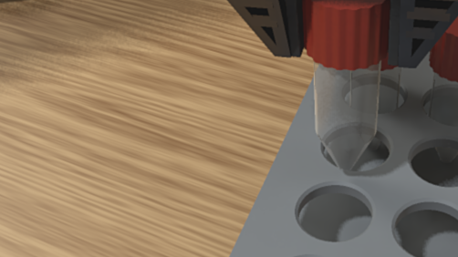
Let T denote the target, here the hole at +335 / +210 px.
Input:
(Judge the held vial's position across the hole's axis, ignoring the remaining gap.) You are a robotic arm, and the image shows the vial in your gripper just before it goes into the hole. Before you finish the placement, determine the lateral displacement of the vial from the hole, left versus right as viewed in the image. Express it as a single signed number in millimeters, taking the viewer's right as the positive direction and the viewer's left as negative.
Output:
+2.6 mm

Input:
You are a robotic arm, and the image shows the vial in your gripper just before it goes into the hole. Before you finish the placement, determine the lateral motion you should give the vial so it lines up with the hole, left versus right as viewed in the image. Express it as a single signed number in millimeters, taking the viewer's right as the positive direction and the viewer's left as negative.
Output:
-2.6 mm

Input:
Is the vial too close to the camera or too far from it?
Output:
Too far

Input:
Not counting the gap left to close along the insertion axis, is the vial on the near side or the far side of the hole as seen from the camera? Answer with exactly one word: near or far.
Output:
far
